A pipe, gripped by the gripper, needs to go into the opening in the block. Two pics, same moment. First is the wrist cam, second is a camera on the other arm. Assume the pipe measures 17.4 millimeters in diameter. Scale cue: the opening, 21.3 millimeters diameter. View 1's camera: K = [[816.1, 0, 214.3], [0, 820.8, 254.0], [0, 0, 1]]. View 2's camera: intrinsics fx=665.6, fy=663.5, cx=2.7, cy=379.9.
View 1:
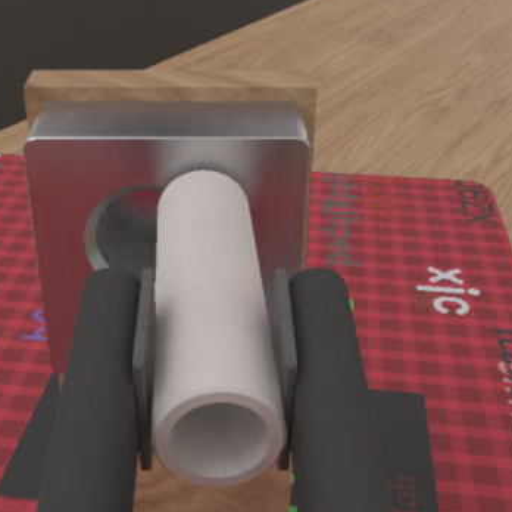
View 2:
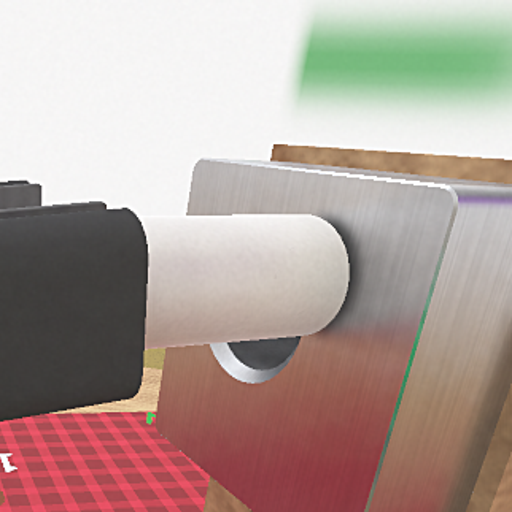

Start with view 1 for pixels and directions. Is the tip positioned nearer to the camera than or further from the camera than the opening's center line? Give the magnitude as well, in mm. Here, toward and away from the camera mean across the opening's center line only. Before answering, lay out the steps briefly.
View 1: tip at [203, 211], opening at [148, 243]
View 2: tip at [299, 276], opening at [249, 306]
Let g be the gap along the axis, d the offset away from view 1's camera, and s the offset to the right in view 1
s ≈ 10.2 mm
In view 1 it looks -7.4 mm out along the axis: 0.5 g + 0.86 d - 0.05 s = -7.4
In view 2 it looks -6.8 mm out along the axis: 0.79 g + 0.23 d - 0.57 s = -6.8
Solving: g = 1.3 mm, d = -8.8 mm
Answer: 8.8 mm nearer
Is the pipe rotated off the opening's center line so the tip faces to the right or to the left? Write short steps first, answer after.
Tip at [203, 211]
50 mm back along its center line: [215, 383]
If it were straight, that would be at [199, 380]
The difference has a component of 17.0 px to the right
At about 7.18 px/mm, that's 17.0 / 7.18 = 2.4 mm
Its rear end leans asin(2.4 / 50) = 3° that way, so its tip points to the left
Answer: left
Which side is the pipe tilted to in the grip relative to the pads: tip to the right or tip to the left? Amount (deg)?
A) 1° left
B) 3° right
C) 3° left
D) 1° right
C
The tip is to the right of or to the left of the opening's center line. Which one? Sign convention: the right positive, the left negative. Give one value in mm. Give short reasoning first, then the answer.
Tip at [203, 211], opening at [148, 243]
Gap along the axis ≈ 1.3 mm
Pushed straight in, it lands at [203, 208]
Its miss has a component of 52.2 px to the right
Scale that way ≈ 5.13 px/mm
Offset = 52.2 / 5.13 = 10.2 mm
Answer: 10.2
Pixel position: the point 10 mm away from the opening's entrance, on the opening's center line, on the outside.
[144, 269]
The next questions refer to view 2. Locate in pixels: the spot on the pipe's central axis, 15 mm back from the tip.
[213, 280]
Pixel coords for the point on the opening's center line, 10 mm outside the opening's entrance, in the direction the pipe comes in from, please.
[196, 308]
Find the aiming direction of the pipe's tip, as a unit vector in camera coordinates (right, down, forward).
[0.94, -0.09, 0.34]
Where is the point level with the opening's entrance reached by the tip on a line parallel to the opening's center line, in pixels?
[306, 276]
